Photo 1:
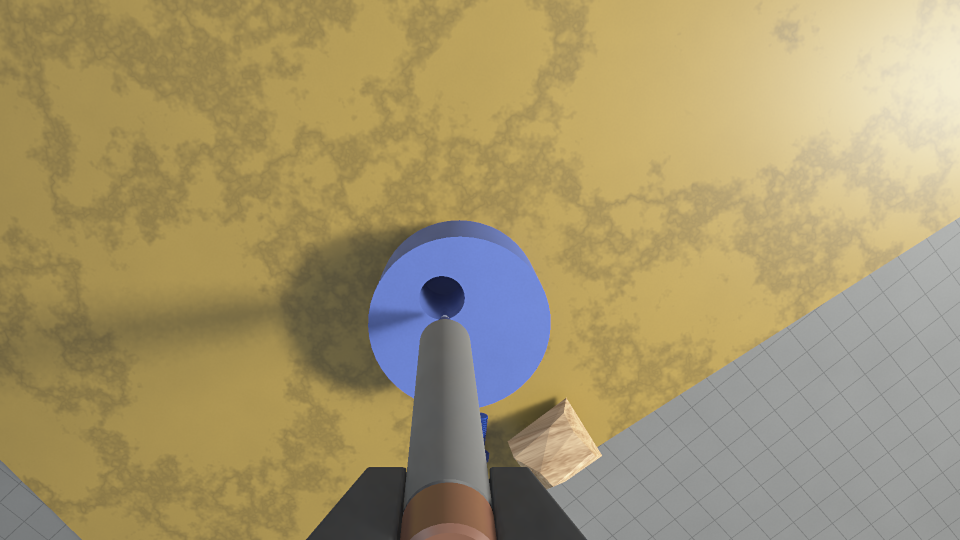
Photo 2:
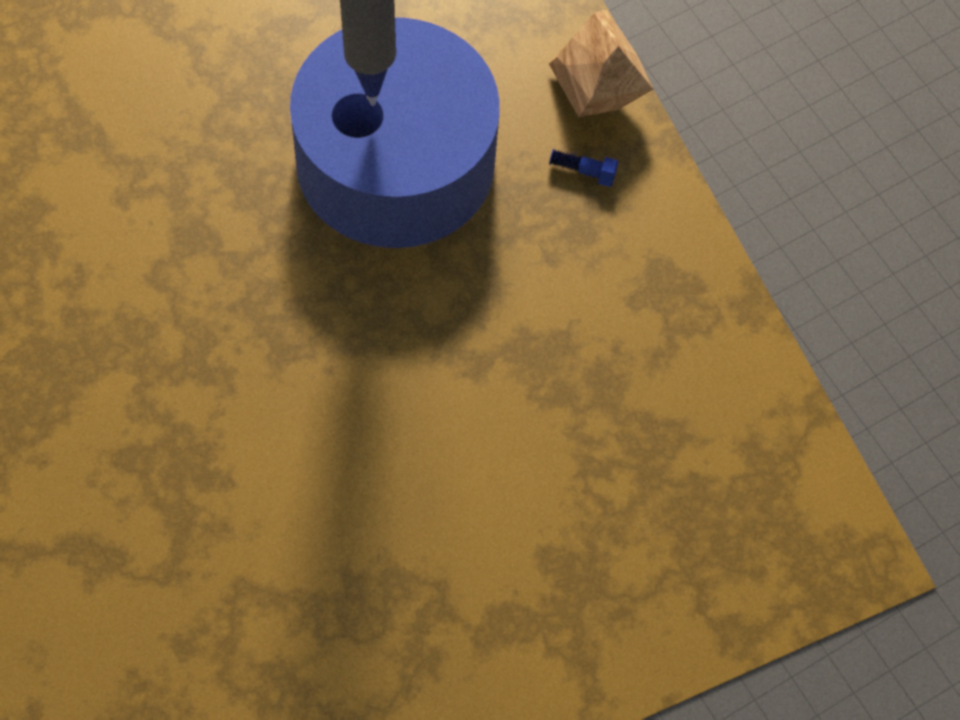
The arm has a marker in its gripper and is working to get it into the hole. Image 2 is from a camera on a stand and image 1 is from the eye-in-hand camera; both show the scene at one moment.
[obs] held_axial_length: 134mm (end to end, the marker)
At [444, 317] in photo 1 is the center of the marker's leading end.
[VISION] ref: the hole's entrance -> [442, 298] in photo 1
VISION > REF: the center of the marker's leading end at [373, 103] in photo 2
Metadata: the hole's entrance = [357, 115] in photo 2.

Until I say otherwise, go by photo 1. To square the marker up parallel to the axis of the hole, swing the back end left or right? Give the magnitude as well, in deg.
1° left
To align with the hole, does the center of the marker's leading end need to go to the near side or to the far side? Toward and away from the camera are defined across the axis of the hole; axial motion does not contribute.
near side
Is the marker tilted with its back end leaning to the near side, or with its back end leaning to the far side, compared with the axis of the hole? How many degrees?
1° to the near side
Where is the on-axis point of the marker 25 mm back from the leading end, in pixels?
[444, 340]
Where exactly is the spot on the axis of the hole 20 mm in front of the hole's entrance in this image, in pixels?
[441, 315]
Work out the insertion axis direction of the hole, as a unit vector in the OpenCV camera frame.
[-0.04, -0.24, 0.97]
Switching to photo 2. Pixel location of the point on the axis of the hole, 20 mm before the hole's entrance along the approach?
[356, 81]
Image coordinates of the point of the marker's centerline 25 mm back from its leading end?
[370, 58]
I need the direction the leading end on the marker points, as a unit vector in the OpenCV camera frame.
[-0.02, 0.43, 0.90]
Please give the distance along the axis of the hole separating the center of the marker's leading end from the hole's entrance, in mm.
7.3
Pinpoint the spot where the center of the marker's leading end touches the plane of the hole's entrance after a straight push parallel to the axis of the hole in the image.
[373, 115]
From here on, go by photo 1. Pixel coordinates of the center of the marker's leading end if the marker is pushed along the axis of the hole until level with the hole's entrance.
[444, 310]
